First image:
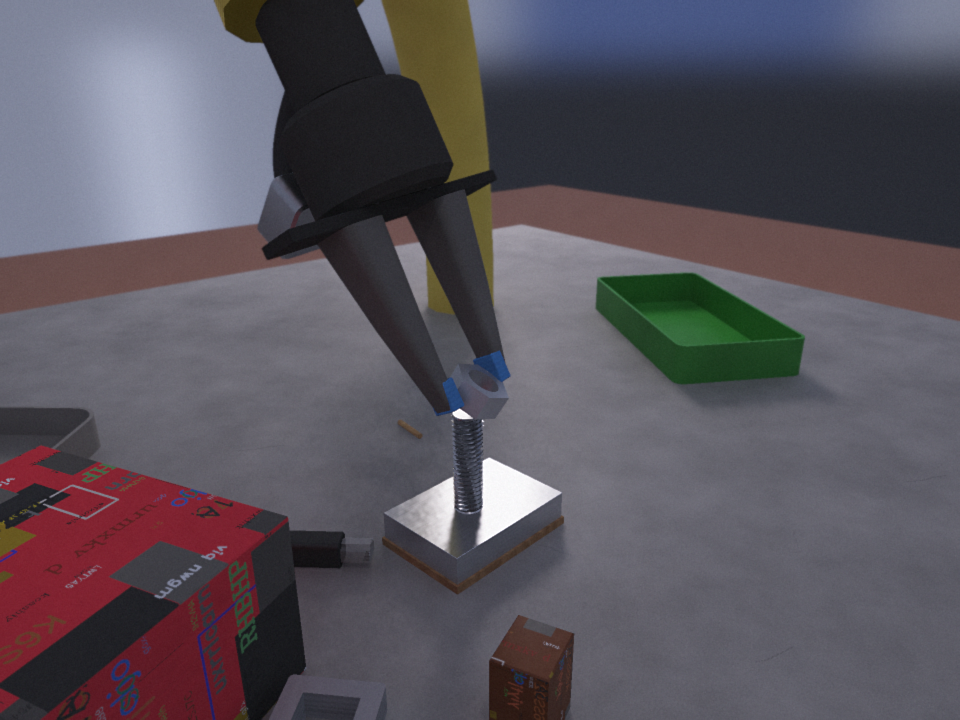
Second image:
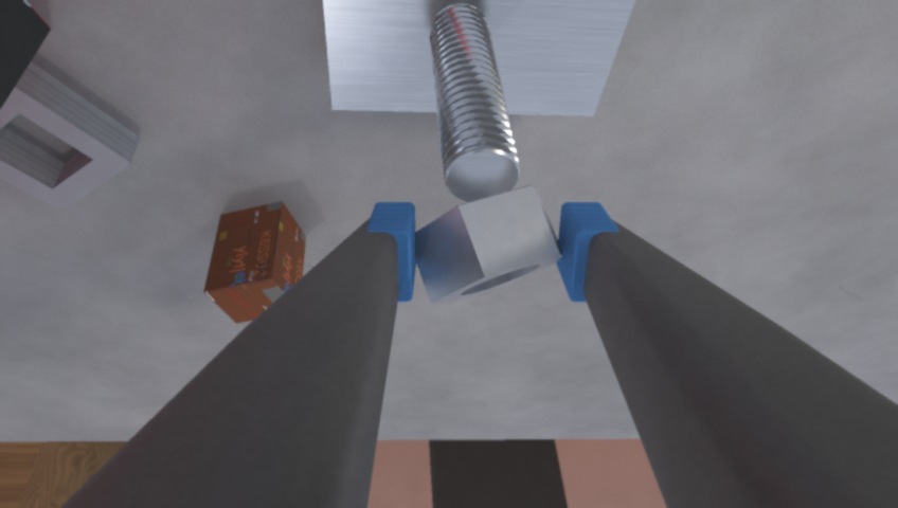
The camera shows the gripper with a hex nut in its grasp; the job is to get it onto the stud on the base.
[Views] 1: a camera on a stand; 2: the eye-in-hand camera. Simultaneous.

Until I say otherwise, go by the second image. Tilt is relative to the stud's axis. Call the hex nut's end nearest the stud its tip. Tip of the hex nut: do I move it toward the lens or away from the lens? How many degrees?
Away from the lens, 28°

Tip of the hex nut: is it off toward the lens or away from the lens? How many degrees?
Toward the lens, 28°

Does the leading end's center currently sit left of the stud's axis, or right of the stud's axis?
left

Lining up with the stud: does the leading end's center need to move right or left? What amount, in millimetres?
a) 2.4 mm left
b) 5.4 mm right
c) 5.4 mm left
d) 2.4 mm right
d

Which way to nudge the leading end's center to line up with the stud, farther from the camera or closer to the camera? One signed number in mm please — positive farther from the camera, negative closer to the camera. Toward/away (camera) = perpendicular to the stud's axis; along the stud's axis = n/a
-2.8

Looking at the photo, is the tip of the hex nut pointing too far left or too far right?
It's pointing too far left.

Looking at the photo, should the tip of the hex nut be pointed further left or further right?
It should be pointed further right.
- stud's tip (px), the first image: (467, 412)
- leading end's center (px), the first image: (469, 402)
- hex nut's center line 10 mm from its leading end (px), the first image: (479, 386)
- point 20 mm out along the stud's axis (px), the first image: (467, 375)
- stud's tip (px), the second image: (482, 178)
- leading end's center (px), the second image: (476, 216)
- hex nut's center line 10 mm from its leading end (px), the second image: (494, 263)
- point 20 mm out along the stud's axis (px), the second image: (495, 256)
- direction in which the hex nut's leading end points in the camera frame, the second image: [-0.34, -0.93, 0.17]
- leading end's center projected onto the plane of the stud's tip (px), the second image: (472, 190)
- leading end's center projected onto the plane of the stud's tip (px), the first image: (469, 415)

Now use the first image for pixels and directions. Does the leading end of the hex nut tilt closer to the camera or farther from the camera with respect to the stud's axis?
farther
